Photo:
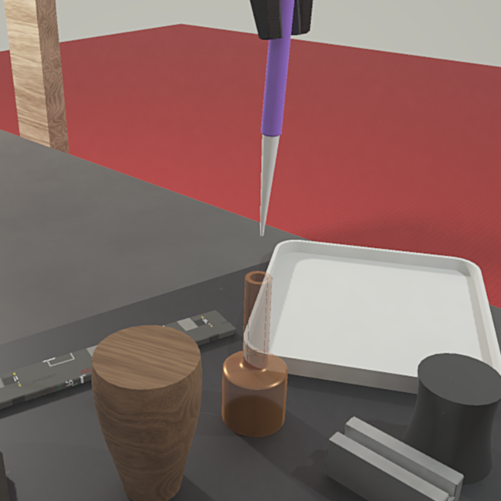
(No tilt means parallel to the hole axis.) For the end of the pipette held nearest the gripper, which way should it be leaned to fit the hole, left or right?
left
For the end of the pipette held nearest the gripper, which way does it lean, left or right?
right
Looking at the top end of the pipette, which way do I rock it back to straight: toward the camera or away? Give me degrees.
Toward the camera, 3°
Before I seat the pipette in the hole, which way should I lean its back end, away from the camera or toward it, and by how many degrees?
Toward the camera, by 3 degrees.
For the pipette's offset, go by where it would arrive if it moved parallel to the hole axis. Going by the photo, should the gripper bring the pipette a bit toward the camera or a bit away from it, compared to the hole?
A bit toward the camera, 4 mm.
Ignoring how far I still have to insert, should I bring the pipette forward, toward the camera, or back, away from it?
I should bring it forward.
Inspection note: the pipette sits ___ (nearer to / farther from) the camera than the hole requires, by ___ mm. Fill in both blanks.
Farther from, 4 mm
